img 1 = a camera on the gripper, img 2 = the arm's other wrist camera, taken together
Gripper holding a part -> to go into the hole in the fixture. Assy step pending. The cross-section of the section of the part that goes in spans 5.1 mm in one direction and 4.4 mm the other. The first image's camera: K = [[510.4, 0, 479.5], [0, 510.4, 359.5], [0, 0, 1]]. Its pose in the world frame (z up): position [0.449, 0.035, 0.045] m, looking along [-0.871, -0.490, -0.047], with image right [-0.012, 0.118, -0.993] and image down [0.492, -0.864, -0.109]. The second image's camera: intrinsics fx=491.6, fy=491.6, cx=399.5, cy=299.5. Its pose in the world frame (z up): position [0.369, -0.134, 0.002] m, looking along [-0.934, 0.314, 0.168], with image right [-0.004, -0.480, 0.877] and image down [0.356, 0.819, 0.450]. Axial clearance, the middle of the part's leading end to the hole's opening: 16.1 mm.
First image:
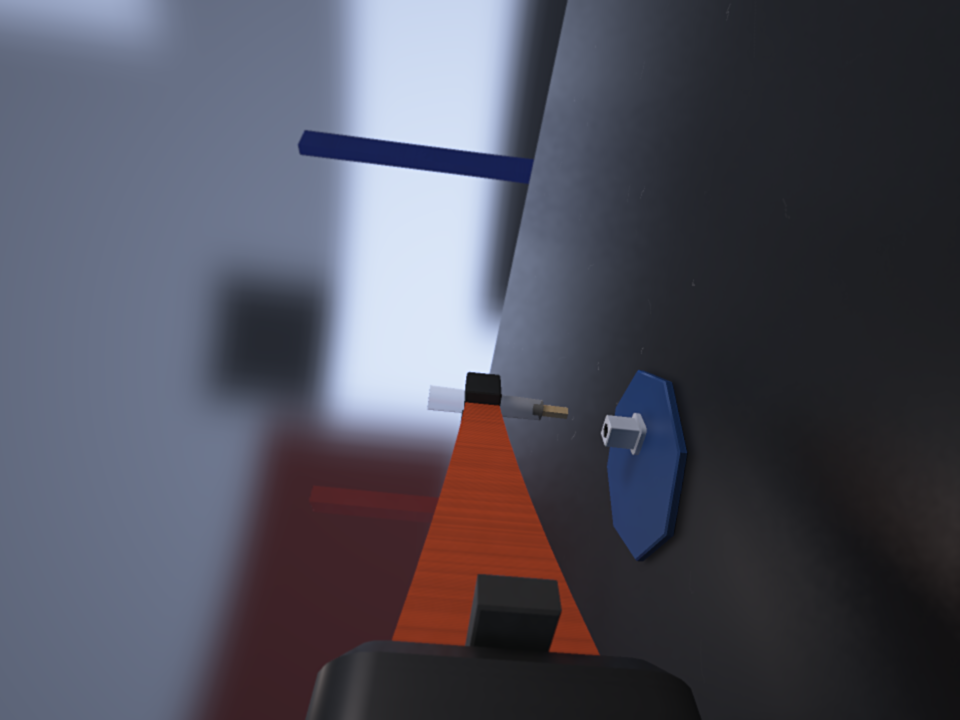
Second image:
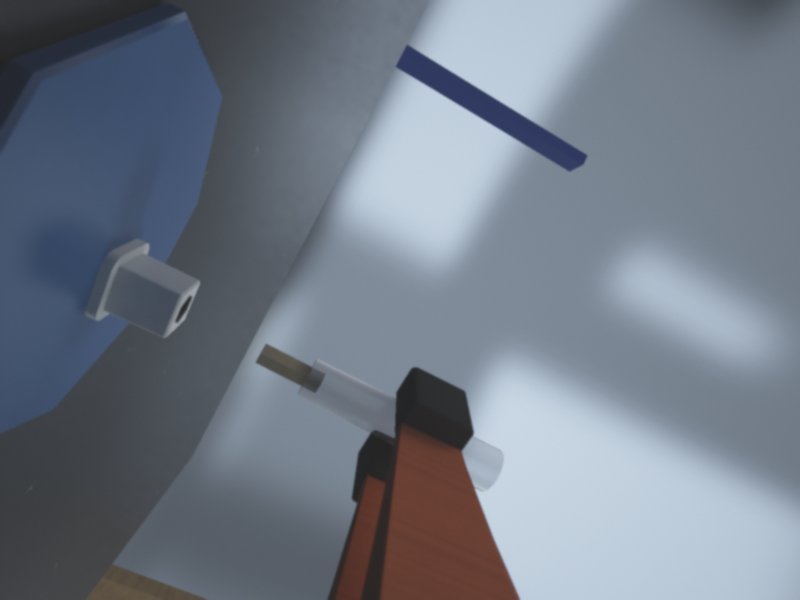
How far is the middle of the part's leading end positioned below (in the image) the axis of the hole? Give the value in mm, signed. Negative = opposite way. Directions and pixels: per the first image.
-5

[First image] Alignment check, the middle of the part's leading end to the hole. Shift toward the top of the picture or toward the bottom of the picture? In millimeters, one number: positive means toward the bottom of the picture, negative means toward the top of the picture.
5

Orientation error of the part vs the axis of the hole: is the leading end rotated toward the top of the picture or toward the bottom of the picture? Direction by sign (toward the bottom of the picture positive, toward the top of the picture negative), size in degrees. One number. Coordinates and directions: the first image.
1

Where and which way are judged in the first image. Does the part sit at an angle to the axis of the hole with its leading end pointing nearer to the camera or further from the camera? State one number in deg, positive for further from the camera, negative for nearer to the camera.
2

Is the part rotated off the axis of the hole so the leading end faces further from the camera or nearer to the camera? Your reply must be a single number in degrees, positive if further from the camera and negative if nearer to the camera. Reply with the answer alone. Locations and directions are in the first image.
2

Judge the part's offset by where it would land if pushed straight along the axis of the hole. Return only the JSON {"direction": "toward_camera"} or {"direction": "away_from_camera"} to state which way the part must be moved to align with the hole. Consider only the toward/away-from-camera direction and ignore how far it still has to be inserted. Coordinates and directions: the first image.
{"direction": "toward_camera"}

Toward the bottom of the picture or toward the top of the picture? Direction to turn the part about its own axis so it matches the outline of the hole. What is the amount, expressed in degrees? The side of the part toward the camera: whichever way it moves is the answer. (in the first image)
0°
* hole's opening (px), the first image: (605, 430)
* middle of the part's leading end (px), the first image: (566, 413)
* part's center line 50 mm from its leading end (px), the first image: (443, 399)
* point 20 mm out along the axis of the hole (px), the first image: (556, 425)
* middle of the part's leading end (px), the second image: (260, 352)
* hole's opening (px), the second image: (183, 309)
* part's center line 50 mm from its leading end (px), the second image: (467, 458)
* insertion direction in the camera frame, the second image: [-0.88, -0.45, -0.17]
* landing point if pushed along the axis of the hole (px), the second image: (185, 317)
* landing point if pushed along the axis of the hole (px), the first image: (605, 417)
